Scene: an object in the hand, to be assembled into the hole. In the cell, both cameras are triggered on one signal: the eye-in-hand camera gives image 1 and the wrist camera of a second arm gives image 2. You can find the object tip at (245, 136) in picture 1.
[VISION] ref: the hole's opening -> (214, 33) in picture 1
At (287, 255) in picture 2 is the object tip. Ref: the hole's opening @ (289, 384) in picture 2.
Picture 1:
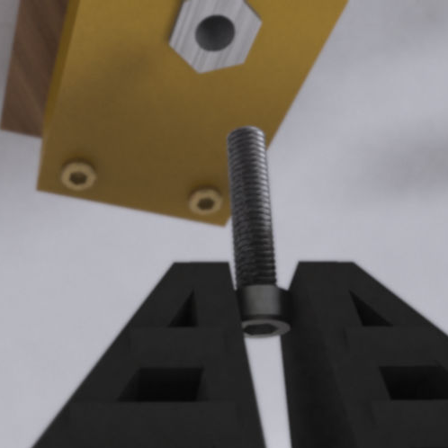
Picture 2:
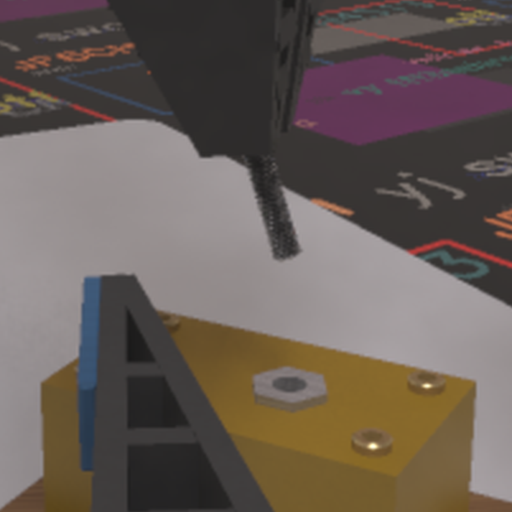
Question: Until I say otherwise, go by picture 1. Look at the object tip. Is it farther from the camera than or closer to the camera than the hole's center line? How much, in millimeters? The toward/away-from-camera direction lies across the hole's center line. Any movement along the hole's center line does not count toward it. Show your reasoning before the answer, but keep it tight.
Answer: Picture 1: leading end at (245, 136), hole at (214, 33)
Picture 2: leading end at (287, 255), hole at (289, 384)
Let g be the gap along the axis, d the offset away from picture 1's camera, and s the offset to the right in picture 1
s ≈ 1.2 mm
In picture 1 it looks 10.5 mm out along the axis: 0.51 g + 0.86 d - 0.01 s = 10.5
In picture 2 it looks 17.1 mm out along the axis: 0.9 g - 0.05 d - 0.43 s = 17.1
Solving: g = 19.6 mm, d = 0.6 mm
=> 0.6 mm farther
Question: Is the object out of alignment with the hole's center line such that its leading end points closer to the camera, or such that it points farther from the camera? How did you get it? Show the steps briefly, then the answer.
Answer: Leading end at (245, 136)
20 mm back along its center line: (258, 320)
If it were straight, that would be at (274, 285)
The difference has a component of 39.8 px farther from the camera
At about 6.95 px/mm, that's 39.8 / 6.95 = 5.7 mm
Its back end leans asin(5.7 / 20) = 17° that way, so its leading end points closer to the camera
=> closer
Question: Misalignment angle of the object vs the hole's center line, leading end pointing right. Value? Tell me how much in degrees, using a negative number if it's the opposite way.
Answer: 6
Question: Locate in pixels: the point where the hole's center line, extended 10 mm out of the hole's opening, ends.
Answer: (223, 80)
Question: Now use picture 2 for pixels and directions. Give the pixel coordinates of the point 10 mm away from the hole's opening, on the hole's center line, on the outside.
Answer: (291, 317)
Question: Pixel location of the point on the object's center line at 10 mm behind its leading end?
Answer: (267, 186)
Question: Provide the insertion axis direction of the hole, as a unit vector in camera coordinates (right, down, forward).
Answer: [0.01, 0.96, 0.29]
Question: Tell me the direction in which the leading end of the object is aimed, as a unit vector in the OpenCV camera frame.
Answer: [0.30, 0.94, 0.18]
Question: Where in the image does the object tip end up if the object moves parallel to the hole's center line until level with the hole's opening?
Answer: (285, 388)
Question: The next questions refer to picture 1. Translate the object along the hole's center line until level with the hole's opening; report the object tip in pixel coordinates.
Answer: (225, 36)
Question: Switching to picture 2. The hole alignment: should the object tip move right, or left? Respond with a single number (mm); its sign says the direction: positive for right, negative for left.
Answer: 0.6
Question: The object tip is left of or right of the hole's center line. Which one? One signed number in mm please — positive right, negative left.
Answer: -0.6
